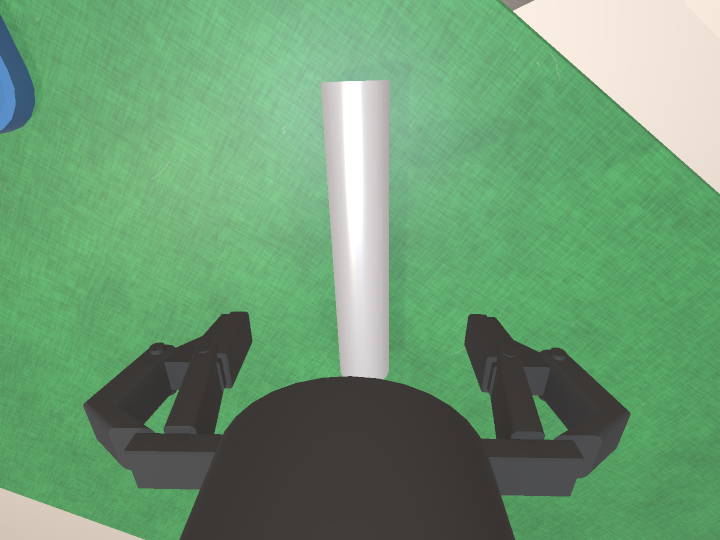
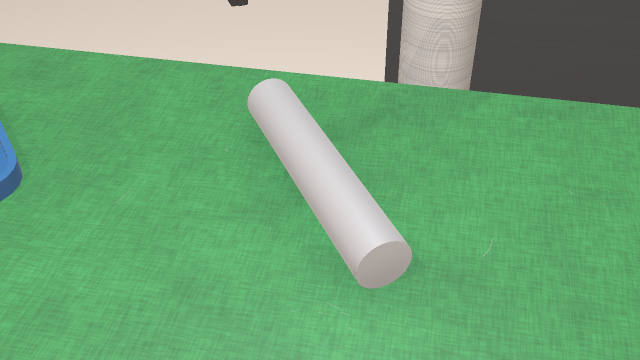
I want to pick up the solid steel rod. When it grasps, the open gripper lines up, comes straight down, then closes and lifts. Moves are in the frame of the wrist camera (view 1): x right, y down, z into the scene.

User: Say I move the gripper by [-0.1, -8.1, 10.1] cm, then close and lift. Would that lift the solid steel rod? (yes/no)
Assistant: no

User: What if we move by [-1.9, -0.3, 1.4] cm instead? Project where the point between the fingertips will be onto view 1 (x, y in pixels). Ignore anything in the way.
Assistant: [312, 316]

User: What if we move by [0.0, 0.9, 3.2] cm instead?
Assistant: [358, 338]
